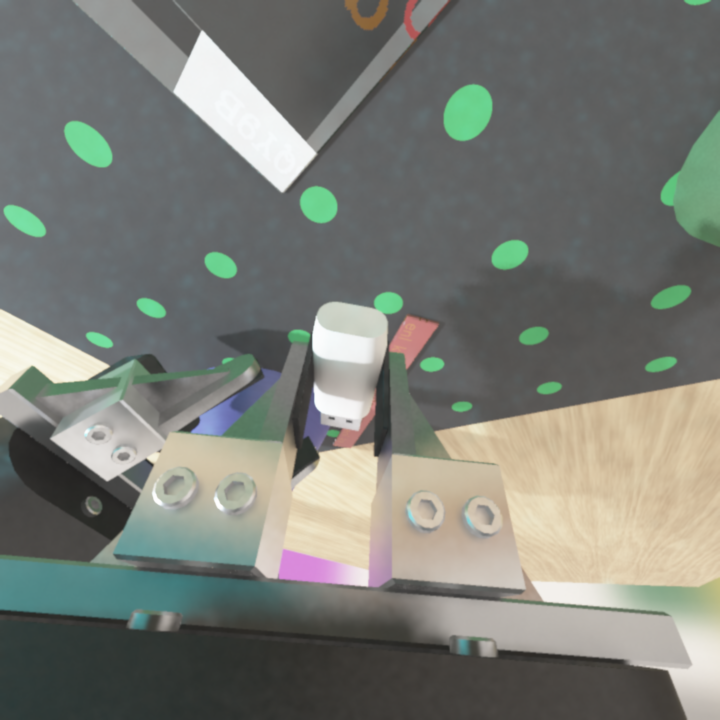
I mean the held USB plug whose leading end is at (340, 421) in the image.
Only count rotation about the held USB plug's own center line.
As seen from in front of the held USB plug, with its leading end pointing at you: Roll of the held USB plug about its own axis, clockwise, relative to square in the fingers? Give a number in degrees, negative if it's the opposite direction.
-5

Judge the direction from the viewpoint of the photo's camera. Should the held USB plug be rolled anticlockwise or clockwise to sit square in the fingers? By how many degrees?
5° anticlockwise

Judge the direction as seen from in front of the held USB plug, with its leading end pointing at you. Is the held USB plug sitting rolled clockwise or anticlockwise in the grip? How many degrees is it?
5° anticlockwise
